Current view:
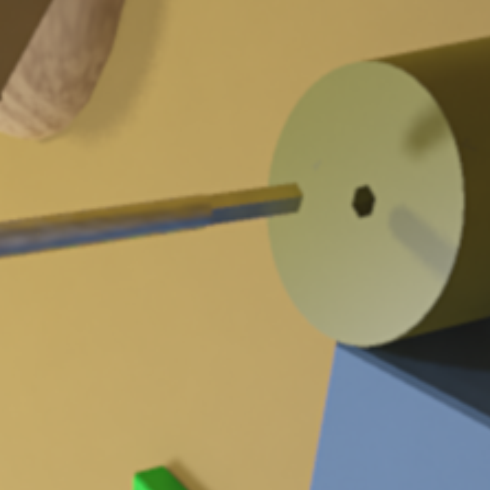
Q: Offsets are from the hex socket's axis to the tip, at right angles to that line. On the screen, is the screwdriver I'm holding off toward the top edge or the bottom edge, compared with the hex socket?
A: top
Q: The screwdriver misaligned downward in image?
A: No
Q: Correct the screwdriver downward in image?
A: Yes
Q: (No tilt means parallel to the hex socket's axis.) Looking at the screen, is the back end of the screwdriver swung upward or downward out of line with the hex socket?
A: upward
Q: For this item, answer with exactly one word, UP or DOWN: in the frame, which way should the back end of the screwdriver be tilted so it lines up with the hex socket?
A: DOWN
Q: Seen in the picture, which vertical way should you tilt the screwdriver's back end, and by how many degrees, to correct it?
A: Down, 4°
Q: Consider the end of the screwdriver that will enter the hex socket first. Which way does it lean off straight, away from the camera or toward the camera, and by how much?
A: Away from the camera, 5°
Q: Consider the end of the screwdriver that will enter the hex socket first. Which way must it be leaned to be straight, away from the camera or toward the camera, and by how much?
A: Toward the camera, 5°
